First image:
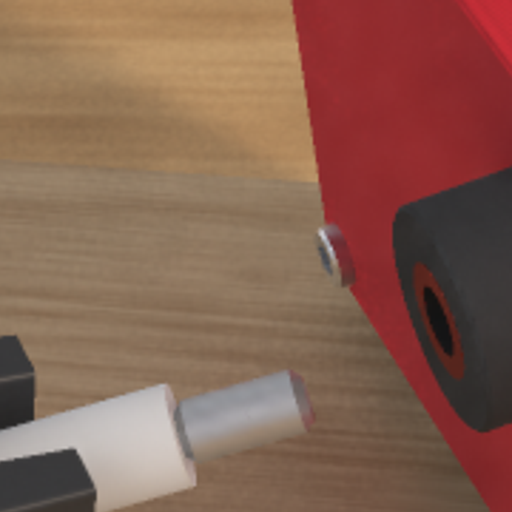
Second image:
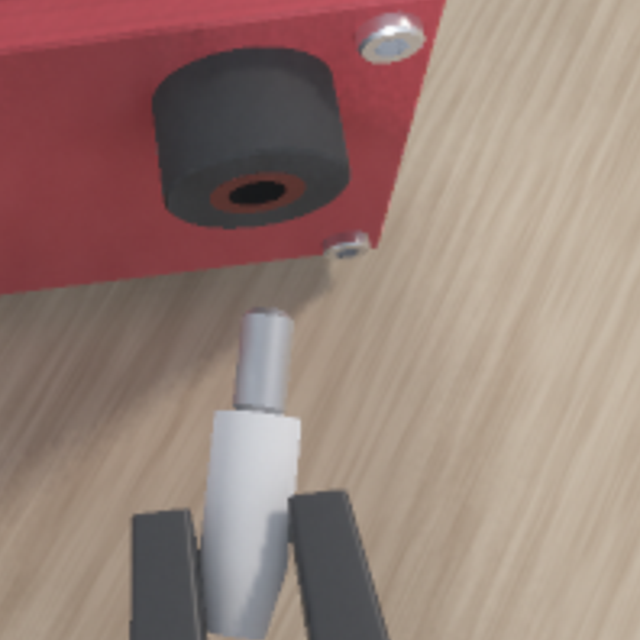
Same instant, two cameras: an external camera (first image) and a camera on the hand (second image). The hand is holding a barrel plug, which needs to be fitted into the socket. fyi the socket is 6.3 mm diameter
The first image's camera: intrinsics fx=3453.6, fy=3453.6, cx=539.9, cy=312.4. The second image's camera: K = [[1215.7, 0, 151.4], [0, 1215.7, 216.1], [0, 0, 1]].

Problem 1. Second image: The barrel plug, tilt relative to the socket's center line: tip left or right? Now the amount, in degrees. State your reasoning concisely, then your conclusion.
Tip at x=268, y=311
30 mm back along its center line: x=238, y=608
If it were straight, that would be at x=313, y=608
The difference has a component of 75.6 px left
At about 10.28 px/mm, that's 75.6 / 10.28 = 7.4 mm
Its rear end leans asin(7.4 / 30) = 14° that way, so its tip points right
Final answer: right, 14 deg
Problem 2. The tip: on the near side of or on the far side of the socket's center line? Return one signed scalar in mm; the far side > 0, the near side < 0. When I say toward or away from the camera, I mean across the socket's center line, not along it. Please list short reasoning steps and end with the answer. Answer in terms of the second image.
The second image: tip at x=268, y=311, socket at x=257, y=193
The first image: tip at x=308, y=397, socket at x=438, y=320
Let g be the gap along the axis, d the offset away from the second image's camera, and s the offset to the right in the second image
s ≈ -0.7 mm
In the second image it looks 12.5 mm out along the axis: 0.92 g + 0.39 d = 12.5
In the first image it looks 2.3 mm across the axis (down is positive): 0.75 d + 0.66 s = 2.3
Solving: g = 12.0 mm, d = 3.7 mm
Final answer: 3.7
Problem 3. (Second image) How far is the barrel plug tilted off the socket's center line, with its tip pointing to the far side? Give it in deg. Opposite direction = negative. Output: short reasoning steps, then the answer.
If it were straight, the barrel plug would be seen about 72° from end-on
It's seen about 80° from end-on
Its rear end leans 80 - 72 = 8° to the far side, so its tip points to the near side
Final answer: -8
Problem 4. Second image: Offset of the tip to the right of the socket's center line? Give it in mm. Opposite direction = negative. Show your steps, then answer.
Tip at x=268, y=311, socket at x=257, y=193
Gap along the axis ≈ 12.0 mm
Pushed straight in, it lands at x=252, y=207
Its miss has a component of 6.5 px left
Scale that way ≈ 9.33 px/mm
Offset = 6.5 / 9.33 = 0.7 mm
Final answer: -0.7
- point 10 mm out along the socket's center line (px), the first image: x=327, y=361
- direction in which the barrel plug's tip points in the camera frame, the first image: [0.96, -0.28, 0.00]
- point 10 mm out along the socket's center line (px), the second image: x=270, y=281
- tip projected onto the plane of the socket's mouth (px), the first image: x=440, y=349
